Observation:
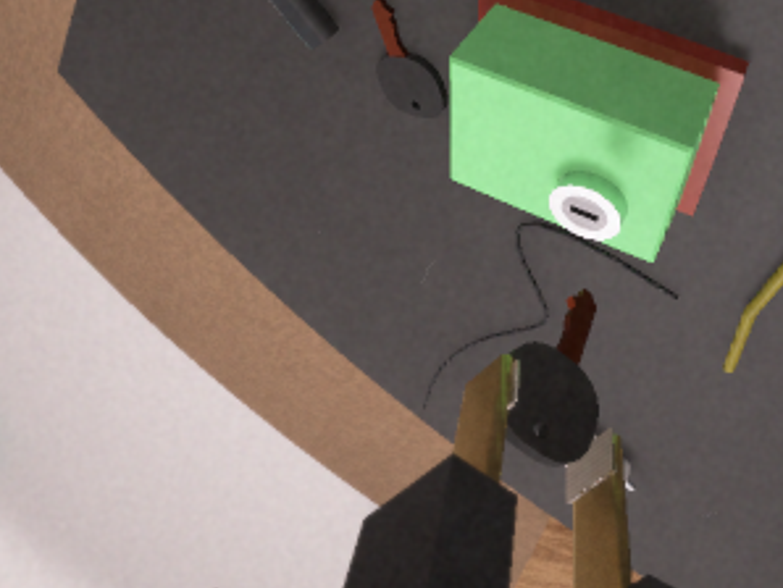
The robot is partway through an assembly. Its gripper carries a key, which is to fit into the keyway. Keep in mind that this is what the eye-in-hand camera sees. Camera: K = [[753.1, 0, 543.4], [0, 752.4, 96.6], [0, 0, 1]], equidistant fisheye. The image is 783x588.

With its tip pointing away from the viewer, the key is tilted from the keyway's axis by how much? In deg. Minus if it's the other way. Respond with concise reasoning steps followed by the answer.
If it were straight, the key would be seen about 59° from end-on
It's seen about 47° from end-on
Its back end leans 59 - 47 = 12° toward the viewer, so its tip points away from the viewer
Answer: 12
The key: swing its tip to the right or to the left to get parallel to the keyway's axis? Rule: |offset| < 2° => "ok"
right
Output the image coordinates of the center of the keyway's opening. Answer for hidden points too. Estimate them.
[584, 213]
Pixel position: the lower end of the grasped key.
[585, 292]
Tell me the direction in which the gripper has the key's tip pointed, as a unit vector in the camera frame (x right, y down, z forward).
[0.27, -0.50, 0.82]
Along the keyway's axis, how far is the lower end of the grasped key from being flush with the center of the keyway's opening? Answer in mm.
24.0 mm
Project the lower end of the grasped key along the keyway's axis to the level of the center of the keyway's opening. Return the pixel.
[617, 227]
